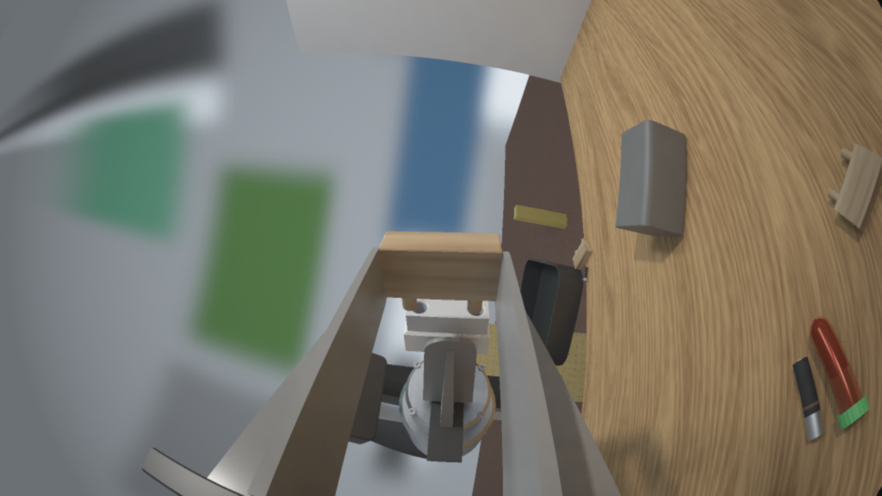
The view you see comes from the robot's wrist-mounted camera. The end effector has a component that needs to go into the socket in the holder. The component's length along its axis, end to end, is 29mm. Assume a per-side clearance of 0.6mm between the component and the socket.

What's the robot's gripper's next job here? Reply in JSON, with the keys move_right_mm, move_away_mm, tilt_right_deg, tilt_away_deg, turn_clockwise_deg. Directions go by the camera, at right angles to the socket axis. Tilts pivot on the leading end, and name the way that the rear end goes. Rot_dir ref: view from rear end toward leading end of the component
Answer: {"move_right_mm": 2.3, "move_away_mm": 10.6, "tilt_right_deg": 1, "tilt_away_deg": -2, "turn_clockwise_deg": -1}

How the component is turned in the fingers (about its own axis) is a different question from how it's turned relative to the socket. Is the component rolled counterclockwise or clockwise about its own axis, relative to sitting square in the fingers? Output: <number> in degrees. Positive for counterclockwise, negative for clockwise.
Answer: 0

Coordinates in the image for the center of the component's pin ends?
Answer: (442, 308)

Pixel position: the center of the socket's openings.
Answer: (447, 308)

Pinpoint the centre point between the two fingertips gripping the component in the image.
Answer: (441, 266)

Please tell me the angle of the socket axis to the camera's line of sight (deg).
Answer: 43

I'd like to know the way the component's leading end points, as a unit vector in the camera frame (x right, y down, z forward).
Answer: [0.02, 0.83, 0.55]

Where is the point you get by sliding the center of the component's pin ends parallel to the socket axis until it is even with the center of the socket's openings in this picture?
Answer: (441, 327)

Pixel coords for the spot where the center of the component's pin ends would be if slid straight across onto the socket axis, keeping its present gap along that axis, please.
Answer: (448, 288)
